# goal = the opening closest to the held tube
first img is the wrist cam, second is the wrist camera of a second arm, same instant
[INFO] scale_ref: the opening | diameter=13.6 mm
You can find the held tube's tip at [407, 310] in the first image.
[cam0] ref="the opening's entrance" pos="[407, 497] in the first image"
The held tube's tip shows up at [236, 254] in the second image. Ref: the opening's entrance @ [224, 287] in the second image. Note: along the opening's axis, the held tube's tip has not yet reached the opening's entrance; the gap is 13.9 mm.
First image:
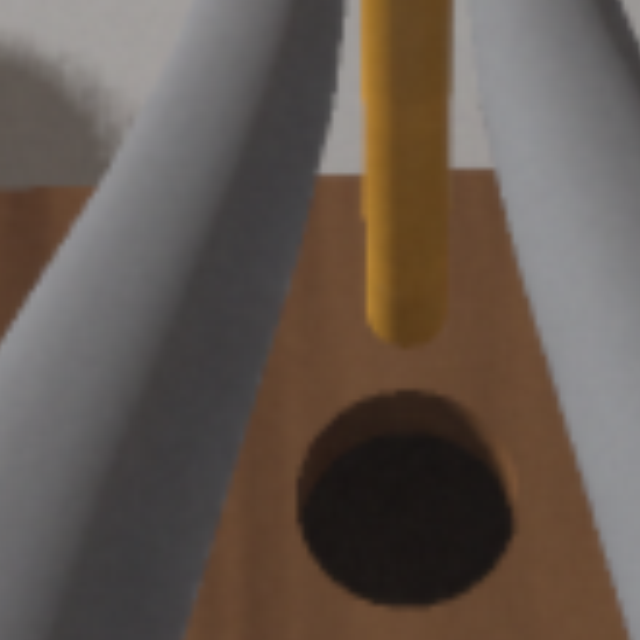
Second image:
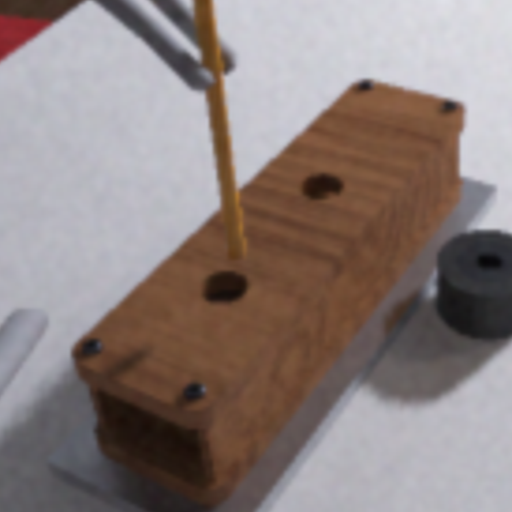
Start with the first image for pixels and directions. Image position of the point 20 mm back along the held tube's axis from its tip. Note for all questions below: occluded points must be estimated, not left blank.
[407, 158]

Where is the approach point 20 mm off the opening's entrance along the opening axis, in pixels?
[407, 368]

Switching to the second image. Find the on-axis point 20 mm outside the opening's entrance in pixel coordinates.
[215, 228]

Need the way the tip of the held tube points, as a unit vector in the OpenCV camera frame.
[0.05, 0.77, 0.63]

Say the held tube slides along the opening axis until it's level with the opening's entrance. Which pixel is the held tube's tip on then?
[242, 294]

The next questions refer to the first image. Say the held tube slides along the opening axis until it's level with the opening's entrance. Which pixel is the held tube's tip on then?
[407, 400]

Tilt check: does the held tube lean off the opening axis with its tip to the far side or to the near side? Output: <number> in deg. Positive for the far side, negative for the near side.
0

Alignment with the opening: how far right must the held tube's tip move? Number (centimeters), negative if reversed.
0.00

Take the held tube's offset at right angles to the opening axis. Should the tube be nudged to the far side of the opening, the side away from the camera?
No

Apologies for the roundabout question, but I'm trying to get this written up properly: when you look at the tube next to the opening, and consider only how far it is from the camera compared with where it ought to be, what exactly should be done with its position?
Move it closer to the camera

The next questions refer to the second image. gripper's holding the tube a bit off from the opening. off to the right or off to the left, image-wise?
to the right

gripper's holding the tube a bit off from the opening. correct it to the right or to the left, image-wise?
to the left
